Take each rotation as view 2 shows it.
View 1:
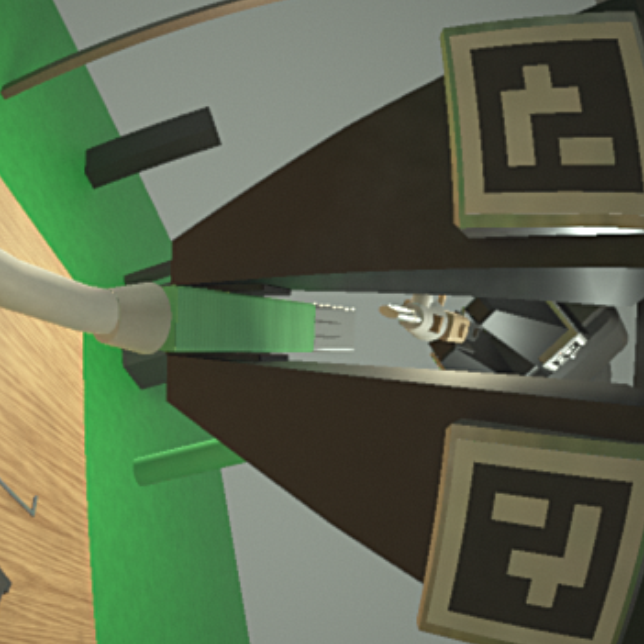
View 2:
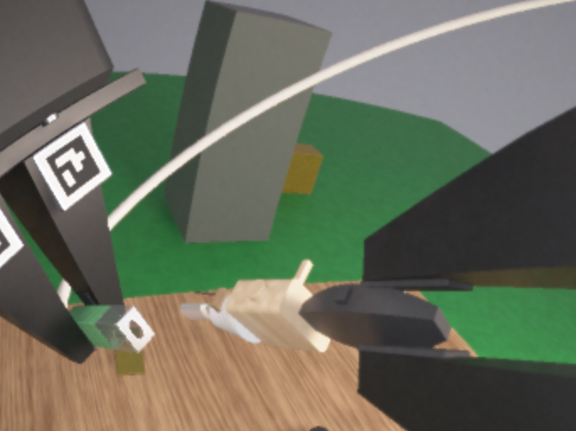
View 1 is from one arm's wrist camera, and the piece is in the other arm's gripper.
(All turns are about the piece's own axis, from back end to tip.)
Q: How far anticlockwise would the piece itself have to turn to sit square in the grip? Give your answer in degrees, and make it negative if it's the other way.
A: +31
